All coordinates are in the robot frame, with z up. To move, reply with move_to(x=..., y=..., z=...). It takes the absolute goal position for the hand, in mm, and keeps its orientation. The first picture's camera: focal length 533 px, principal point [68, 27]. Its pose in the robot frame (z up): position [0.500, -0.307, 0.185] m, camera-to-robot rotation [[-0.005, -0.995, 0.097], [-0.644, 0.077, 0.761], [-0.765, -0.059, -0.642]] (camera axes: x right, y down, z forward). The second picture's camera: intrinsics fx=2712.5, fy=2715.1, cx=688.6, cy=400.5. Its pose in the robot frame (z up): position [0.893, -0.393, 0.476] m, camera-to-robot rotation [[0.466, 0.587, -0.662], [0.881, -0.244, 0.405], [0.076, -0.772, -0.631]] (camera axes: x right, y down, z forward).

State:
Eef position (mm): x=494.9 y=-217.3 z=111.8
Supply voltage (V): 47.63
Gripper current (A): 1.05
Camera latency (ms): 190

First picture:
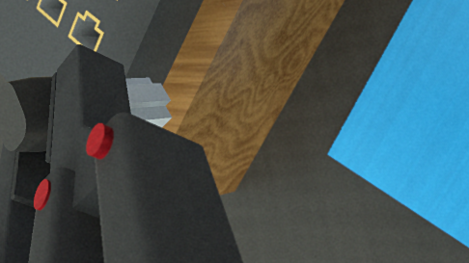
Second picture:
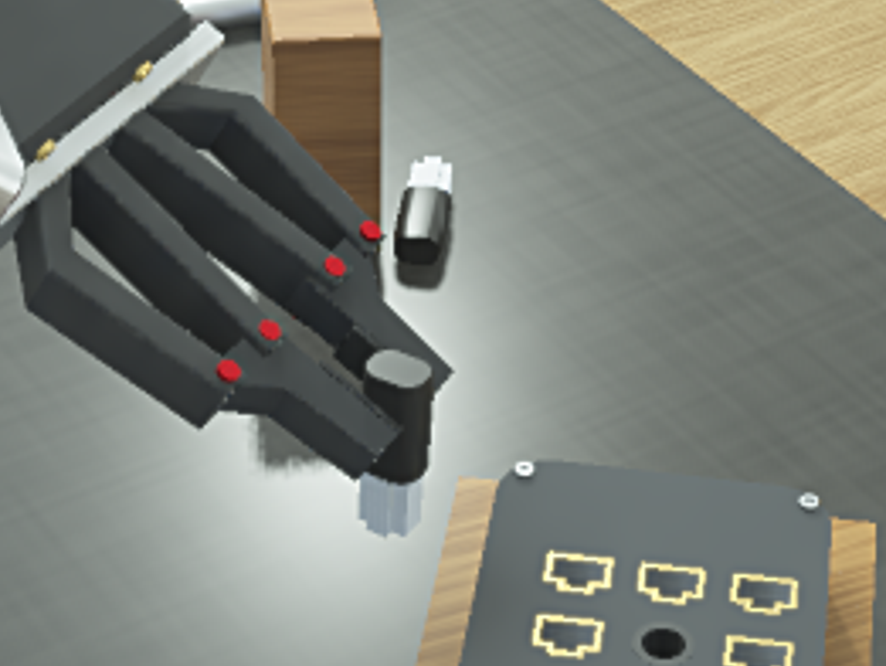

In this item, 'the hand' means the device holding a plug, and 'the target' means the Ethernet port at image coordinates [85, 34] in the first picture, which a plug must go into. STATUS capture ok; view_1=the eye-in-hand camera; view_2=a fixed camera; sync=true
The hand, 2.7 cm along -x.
move_to(x=467.9, y=-217.3, z=111.8)
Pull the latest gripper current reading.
1.05 A
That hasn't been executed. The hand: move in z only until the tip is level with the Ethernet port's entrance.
move_to(x=494.9, y=-217.3, z=101.3)
